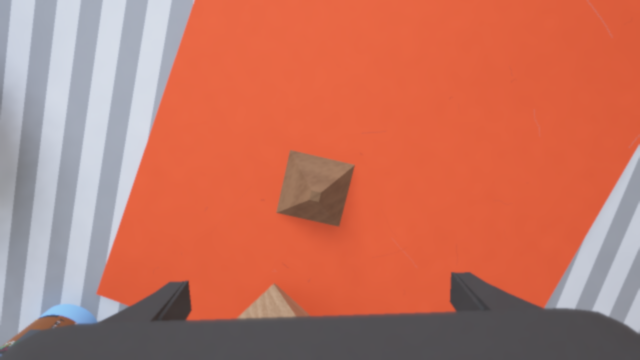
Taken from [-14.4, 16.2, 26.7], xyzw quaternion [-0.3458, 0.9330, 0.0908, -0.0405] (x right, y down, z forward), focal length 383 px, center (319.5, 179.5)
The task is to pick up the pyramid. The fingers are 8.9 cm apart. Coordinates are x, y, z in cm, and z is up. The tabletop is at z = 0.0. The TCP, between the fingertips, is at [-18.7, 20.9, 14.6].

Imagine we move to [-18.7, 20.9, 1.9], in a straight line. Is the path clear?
Yes.

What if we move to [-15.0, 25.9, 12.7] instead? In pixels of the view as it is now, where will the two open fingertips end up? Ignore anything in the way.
[54, 305] and [279, 298]

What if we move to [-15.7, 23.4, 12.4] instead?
[107, 267] and [333, 260]

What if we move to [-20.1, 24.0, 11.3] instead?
[195, 327] and [397, 321]
